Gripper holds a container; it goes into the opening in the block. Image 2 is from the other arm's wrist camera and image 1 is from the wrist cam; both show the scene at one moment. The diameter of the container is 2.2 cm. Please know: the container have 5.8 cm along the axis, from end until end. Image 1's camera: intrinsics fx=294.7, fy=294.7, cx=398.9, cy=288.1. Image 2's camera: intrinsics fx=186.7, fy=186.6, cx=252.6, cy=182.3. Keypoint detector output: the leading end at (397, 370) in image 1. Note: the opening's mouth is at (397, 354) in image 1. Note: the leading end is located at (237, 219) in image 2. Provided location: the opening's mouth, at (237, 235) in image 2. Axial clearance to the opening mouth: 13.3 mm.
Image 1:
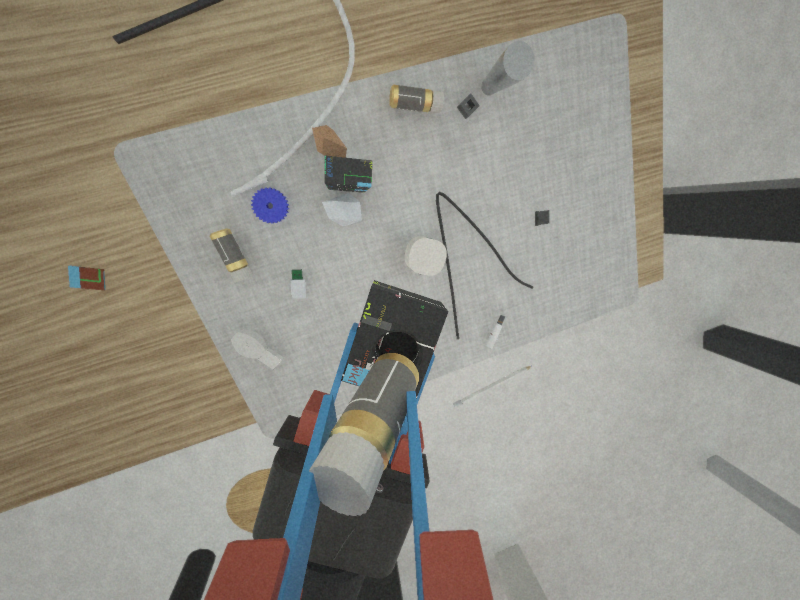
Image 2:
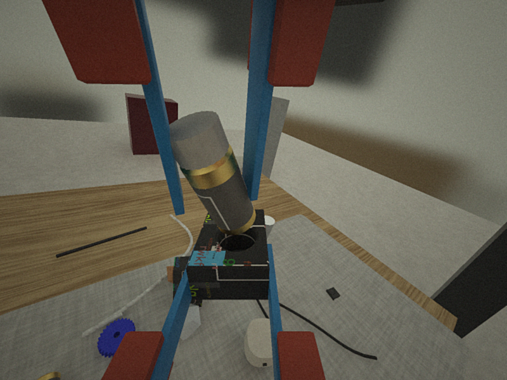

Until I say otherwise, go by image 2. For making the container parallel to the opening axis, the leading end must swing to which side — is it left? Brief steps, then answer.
Leading end at (237, 219)
50 mm back along its center line: (199, 144)
If it were straight, that would be at (233, 127)
The difference has a component of 31.7 px left
At about 2.44 px/mm, that's 31.7 / 2.44 = 13.0 mm
Its tail end leans asin(13.0 / 50) = 15° that way, so its leading end points right
Answer: yes

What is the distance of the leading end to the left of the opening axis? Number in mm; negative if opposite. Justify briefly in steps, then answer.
Leading end at (237, 219), opening at (237, 235)
Gap along the axis ≈ 13.3 mm
Pushed straight in, it lands at (238, 237)
Its miss has a component of 0.9 px right
Scale that way ≈ 1.68 px/mm
Offset = 0.9 / 1.68 = 0.5 mm
Answer: -0.5

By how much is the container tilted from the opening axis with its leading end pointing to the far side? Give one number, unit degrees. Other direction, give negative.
18

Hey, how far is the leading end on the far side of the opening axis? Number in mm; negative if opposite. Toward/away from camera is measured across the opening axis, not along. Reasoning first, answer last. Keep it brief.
Image 2: leading end at (237, 219), opening at (237, 235)
Image 1: leading end at (397, 370), opening at (397, 354)
Let g be the gap along the axis, d the offset away from image 2's camera, and s the offset to the right in image 2
s ≈ 0.5 mm
In image 2 it looks 8.6 mm out along the axis: 0.76 g + 0.65 d = 8.6
In image 1 it looks 7.2 mm out along the axis: 0.37 g - 0.9 d + 0.22 s = 7.2
Solving: g = 13.4 mm, d = -2.4 mm
Answer: -2.4
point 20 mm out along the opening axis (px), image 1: (397, 371)
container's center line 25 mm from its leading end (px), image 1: (378, 409)
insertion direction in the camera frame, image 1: [-0.02, -0.16, 0.99]
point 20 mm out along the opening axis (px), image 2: (235, 206)
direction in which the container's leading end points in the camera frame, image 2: [0.23, 0.70, 0.68]
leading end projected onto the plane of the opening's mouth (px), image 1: (397, 359)

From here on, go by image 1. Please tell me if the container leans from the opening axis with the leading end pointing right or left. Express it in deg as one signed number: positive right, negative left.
19

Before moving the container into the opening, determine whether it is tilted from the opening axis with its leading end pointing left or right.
right
